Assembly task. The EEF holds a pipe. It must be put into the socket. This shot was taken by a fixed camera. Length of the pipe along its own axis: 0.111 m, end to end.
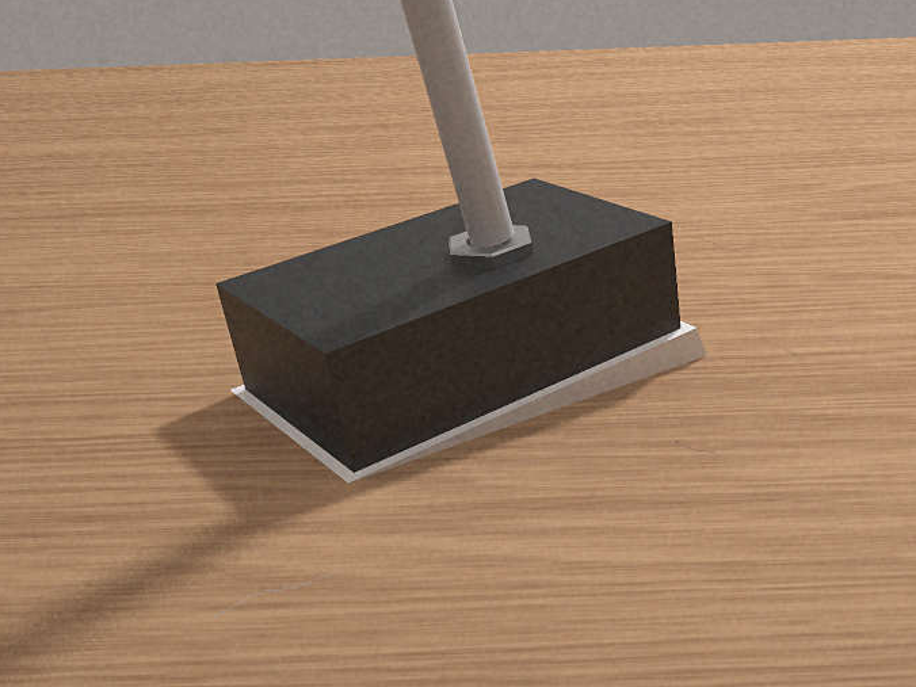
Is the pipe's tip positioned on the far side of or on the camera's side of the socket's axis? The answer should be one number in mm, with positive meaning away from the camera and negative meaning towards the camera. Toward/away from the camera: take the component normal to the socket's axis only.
-1
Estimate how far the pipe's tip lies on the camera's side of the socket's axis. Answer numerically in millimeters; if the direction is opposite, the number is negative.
1
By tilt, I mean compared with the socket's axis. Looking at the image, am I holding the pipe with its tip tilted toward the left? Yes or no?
No
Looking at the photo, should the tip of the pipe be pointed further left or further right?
It should be pointed further left.
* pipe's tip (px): [492, 237]
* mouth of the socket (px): [489, 238]
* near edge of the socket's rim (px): [490, 246]
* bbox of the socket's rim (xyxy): [466, 230, 512, 247]
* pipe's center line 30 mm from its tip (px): [445, 70]
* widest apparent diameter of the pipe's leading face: 45 px
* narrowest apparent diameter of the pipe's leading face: 17 px
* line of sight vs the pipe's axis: 69 deg
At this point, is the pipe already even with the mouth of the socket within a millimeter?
yes
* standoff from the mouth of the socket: 1 mm
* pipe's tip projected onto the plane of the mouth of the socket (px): [492, 240]
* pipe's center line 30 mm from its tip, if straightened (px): [464, 65]
